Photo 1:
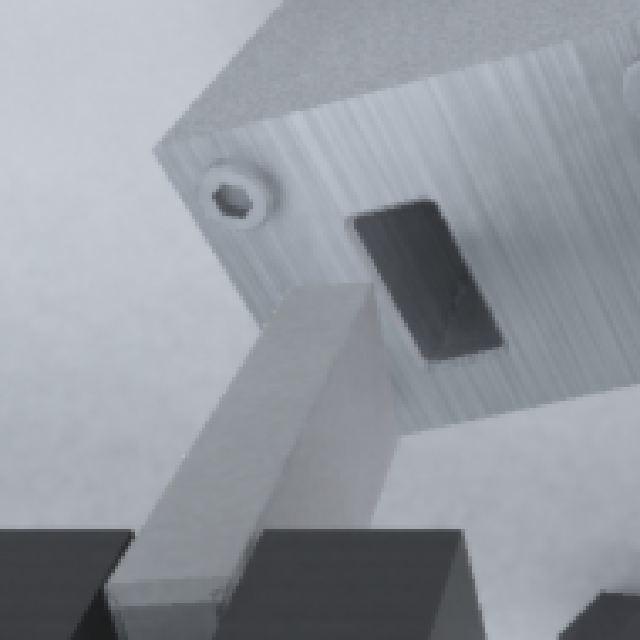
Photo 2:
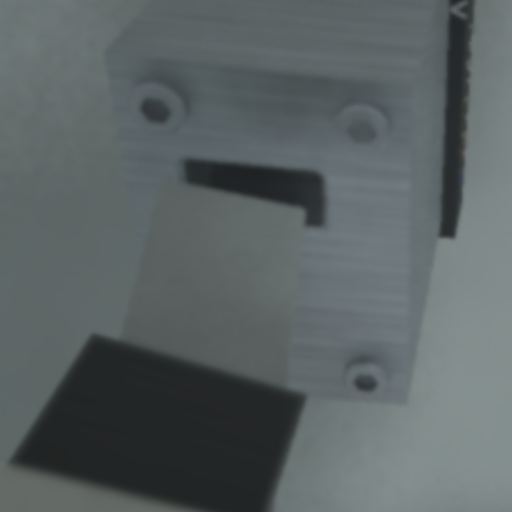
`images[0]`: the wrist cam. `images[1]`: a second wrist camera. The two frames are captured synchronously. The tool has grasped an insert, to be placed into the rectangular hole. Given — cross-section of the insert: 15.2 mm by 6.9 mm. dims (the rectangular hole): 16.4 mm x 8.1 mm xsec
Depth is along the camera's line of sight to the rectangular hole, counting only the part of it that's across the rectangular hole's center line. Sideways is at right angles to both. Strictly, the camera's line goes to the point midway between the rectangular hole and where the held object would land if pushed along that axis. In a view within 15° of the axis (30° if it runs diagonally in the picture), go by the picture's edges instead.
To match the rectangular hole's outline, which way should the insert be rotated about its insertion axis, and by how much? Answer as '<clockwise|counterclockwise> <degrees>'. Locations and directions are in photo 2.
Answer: counterclockwise 15
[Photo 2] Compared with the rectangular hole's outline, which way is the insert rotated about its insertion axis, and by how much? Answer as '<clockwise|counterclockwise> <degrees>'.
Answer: clockwise 15
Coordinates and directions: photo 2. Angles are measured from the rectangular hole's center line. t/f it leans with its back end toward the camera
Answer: false
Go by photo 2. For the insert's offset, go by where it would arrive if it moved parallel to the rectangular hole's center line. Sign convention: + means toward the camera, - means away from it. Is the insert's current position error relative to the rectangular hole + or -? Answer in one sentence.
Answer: The error is +.
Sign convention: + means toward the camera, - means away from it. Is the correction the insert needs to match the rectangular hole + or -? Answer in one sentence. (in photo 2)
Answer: The correction is -.
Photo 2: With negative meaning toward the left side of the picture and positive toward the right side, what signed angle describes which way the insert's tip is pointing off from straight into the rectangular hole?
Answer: -10°
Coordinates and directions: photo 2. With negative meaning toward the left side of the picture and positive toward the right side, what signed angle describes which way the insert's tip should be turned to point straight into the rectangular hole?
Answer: +10°
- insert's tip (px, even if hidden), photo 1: (347, 361)
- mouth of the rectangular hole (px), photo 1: (428, 288)
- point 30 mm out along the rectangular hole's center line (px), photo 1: (329, 504)
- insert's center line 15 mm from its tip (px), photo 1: (308, 447)
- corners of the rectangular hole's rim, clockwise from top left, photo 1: (347, 222), (431, 201), (504, 350), (425, 368)
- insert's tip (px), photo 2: (231, 211)
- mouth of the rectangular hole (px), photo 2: (254, 197)
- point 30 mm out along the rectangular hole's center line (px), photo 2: (180, 353)
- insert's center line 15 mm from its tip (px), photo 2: (214, 308)
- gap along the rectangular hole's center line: 0.0105 m
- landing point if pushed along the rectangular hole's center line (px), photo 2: (254, 165)
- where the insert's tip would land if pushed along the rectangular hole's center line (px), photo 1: (381, 296)
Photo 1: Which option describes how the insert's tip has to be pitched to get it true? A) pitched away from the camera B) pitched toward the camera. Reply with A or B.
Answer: B
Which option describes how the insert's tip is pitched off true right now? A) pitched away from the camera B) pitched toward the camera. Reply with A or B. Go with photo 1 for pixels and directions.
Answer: A
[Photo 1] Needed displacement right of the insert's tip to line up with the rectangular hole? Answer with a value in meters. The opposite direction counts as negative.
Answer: 0.0034
